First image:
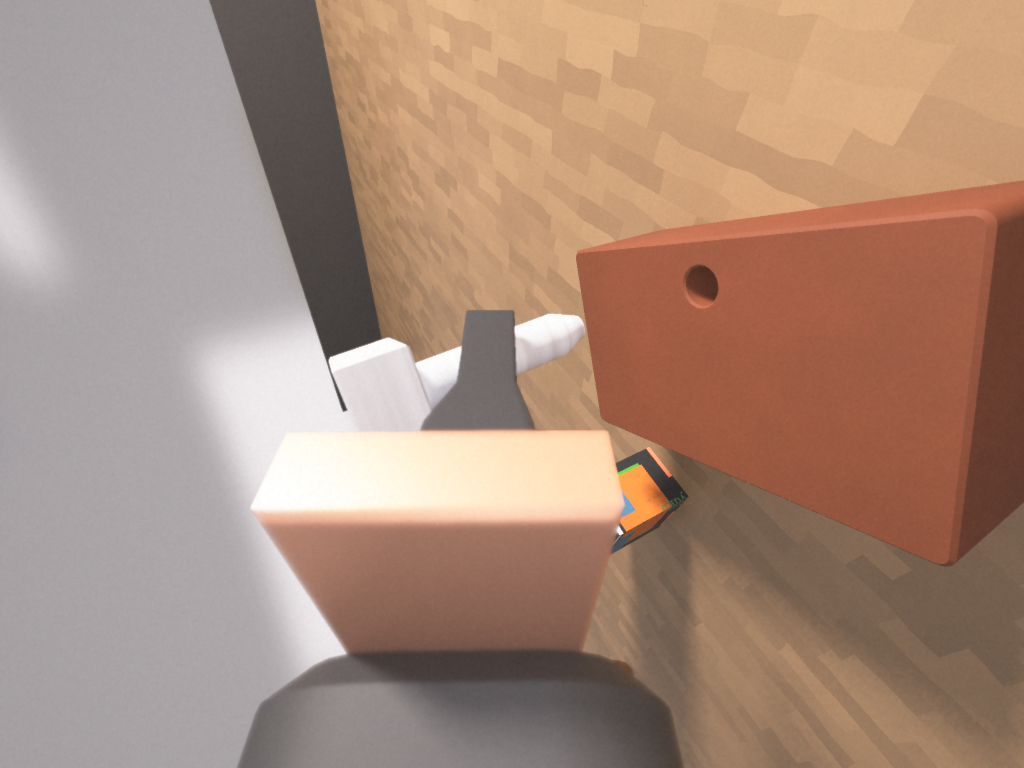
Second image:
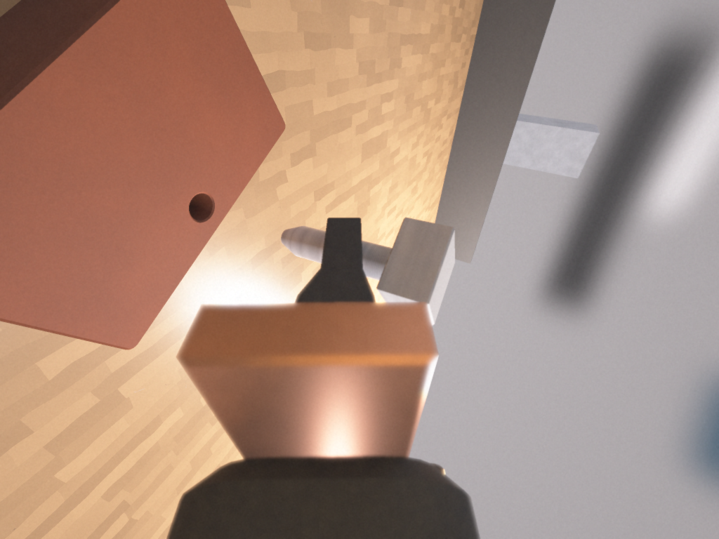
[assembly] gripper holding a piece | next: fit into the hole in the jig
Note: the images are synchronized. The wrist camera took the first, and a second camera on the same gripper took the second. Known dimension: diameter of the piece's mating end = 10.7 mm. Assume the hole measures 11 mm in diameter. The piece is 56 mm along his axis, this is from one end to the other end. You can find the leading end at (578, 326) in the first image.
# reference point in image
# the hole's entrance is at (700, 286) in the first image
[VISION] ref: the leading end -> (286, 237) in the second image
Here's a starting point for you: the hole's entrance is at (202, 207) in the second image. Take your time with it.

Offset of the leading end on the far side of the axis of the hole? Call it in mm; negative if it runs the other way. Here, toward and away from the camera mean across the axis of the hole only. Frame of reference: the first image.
-0.1
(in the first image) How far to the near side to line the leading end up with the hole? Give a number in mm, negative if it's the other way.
-0.1
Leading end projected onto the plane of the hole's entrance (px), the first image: (700, 287)
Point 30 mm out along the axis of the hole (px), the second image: (262, 228)
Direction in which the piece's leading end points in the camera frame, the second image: [-0.89, -0.26, 0.38]
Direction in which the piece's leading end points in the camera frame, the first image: [0.88, -0.36, 0.32]
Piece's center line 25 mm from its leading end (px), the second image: (348, 254)
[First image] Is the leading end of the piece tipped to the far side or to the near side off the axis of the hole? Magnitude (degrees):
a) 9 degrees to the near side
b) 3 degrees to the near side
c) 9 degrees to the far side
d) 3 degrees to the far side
b
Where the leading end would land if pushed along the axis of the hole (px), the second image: (201, 207)
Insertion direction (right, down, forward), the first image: [0.87, -0.31, 0.37]
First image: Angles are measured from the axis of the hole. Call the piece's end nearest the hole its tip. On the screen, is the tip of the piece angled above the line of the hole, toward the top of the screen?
Yes
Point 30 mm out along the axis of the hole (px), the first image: (613, 315)
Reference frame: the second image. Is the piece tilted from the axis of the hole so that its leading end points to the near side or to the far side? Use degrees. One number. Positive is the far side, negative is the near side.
3
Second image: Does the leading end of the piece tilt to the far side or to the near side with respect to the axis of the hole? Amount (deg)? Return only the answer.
Far side, 3 degrees
